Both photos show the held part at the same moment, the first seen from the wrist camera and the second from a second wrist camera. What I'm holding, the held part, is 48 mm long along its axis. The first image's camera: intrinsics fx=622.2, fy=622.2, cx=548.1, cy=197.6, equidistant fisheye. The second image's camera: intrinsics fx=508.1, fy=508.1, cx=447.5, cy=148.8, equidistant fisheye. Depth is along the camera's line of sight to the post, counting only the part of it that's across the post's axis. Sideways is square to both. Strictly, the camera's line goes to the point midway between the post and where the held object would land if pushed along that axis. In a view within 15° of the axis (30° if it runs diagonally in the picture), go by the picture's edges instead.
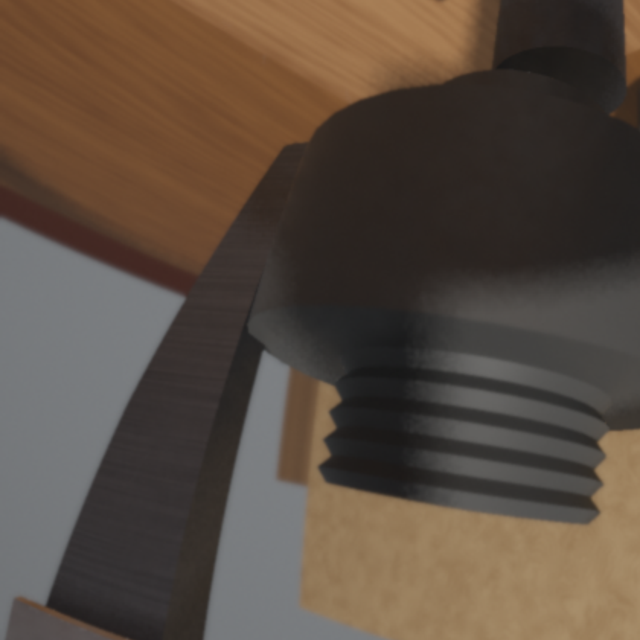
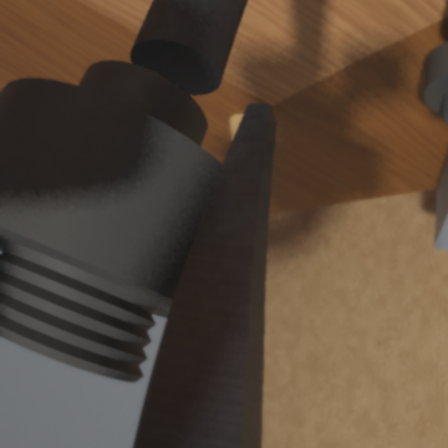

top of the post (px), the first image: [558, 89]
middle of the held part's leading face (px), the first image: [517, 134]
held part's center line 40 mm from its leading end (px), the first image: [467, 435]
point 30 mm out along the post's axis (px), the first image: [548, 299]
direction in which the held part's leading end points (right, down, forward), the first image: [0.11, -0.86, 0.50]
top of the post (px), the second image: [175, 69]
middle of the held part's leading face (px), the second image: [145, 103]
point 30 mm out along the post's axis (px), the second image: [130, 221]
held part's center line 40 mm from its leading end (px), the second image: [69, 307]
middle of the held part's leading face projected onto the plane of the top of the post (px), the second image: [155, 73]
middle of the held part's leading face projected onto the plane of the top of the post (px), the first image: [520, 93]

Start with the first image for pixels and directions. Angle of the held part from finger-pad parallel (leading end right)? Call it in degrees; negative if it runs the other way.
7

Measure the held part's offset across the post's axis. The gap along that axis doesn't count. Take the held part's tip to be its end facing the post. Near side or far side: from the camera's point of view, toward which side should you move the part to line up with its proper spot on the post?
Near side

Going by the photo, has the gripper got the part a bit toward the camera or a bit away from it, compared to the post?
A bit away from the camera, 1.5 mm.

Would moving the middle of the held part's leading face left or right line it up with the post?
right

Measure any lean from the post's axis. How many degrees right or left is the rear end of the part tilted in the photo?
4° left.

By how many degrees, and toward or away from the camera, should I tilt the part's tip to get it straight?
4 degrees, toward the camera.

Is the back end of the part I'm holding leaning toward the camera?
Yes.

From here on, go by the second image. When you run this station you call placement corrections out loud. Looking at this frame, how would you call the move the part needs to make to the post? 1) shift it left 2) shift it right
2

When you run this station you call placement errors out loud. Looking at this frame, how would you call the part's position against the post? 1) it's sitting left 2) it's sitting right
1
